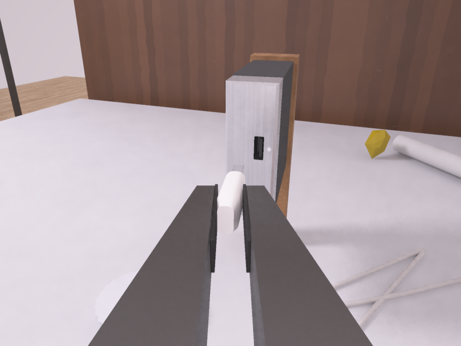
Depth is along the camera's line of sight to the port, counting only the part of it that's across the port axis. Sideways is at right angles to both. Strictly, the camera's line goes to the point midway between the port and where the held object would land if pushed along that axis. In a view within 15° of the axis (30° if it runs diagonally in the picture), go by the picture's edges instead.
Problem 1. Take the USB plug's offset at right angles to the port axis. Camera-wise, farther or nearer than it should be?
Farther

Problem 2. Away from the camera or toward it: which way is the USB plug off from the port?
away

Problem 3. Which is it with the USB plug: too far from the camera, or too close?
Too far from the camera, 6.1 mm.

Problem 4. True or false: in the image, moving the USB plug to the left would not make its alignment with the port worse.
False

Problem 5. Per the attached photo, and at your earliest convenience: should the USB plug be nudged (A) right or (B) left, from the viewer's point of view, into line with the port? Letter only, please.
A

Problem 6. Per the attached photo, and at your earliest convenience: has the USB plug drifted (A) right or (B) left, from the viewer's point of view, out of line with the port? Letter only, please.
B

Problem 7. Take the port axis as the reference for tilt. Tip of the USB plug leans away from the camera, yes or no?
Yes

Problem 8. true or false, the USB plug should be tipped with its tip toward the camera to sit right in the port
true

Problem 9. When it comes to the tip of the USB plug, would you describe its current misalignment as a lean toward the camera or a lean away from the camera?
Away

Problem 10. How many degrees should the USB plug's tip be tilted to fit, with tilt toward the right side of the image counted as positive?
4°

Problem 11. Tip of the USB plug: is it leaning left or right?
Left.

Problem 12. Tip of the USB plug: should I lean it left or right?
Right.
